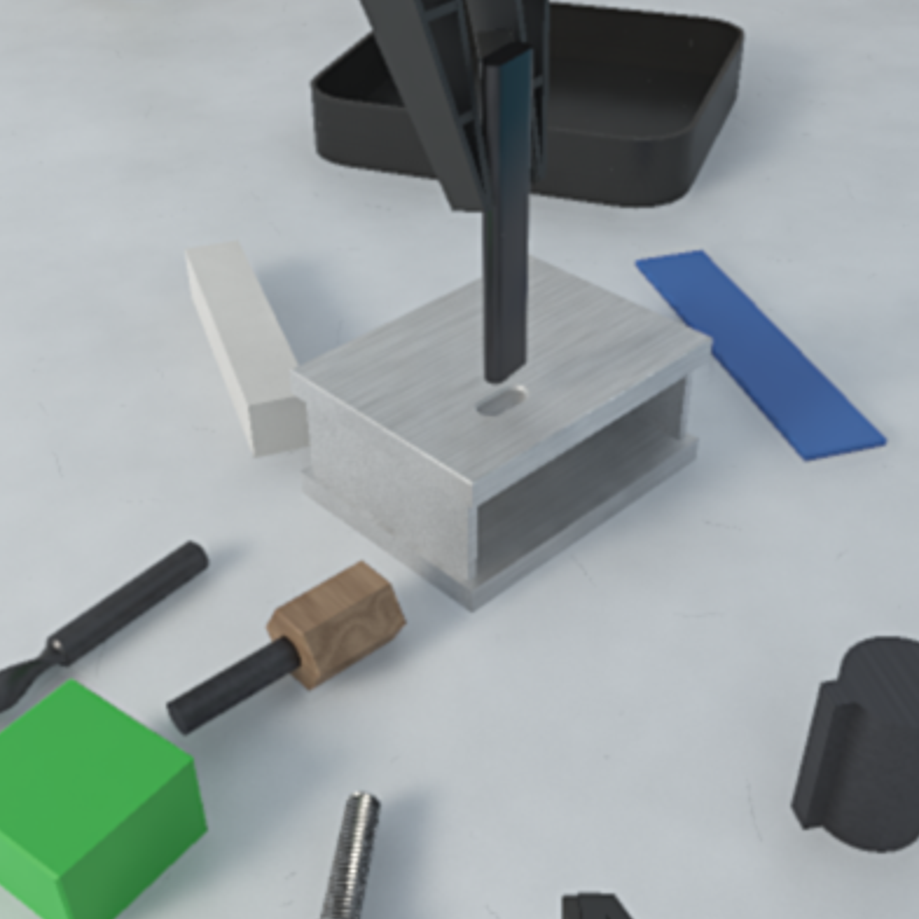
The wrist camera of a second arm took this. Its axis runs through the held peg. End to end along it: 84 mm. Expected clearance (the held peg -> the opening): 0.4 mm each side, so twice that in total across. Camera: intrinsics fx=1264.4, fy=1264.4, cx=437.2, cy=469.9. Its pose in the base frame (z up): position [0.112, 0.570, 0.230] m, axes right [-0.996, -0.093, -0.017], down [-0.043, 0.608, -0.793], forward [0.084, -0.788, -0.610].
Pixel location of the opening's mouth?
(502, 400)
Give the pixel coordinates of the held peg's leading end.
(505, 369)
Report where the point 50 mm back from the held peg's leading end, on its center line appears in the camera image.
(505, 194)
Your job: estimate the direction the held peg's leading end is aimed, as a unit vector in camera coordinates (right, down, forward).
[0.03, 0.76, 0.65]
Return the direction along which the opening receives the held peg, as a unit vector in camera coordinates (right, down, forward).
[0.02, 0.79, 0.61]
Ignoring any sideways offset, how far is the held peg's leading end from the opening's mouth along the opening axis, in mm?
9 mm
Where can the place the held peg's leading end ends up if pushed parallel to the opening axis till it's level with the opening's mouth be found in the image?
(504, 399)
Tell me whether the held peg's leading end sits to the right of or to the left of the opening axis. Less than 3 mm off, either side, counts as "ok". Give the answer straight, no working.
ok
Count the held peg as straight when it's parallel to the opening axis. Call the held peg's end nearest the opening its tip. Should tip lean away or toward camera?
toward
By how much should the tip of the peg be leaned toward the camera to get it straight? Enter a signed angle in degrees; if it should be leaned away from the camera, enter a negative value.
3°
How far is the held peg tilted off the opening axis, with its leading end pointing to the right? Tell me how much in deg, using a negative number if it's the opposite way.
1
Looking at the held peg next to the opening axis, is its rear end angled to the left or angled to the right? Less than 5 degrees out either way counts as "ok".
ok
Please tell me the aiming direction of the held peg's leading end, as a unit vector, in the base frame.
[-0.01, -0.06, -1.00]
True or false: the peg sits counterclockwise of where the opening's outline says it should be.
True.
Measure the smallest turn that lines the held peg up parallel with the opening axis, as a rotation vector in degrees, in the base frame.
[3, -1, 0]
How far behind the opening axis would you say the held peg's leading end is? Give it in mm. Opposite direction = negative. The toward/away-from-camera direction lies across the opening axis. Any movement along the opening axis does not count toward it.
1
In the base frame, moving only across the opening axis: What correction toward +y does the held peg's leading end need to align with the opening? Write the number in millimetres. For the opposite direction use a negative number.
1
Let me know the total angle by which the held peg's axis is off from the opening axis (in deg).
3 degrees
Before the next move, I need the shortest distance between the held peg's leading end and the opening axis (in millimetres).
1 mm
